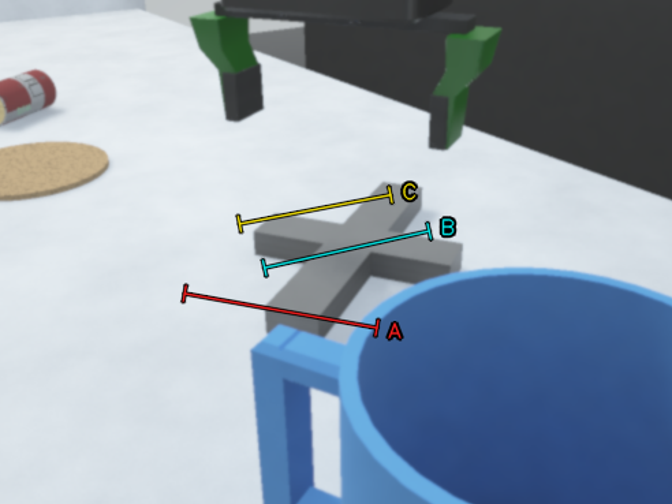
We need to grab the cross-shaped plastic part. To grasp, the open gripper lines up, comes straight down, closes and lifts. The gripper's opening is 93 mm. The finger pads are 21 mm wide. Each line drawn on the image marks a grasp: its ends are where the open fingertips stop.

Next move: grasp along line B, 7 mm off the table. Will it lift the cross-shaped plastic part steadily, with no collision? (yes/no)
yes
